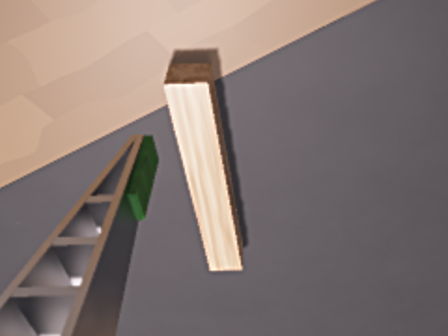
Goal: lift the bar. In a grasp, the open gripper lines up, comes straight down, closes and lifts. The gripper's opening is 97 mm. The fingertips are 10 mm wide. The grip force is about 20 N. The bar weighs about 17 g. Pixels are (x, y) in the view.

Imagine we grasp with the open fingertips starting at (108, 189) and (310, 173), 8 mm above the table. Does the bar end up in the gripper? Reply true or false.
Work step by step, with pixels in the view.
Way in: clear.
The fingers overlap it by 5 mm from their tips.
Width at the pads: 17 mm
Once gripped, the pads press on it head-on.
Weight: about 17 g
Center of mass: (210, 181), 2 mm horizontally from the middle of where it's gripped
The pads can hold that.
Answer: true
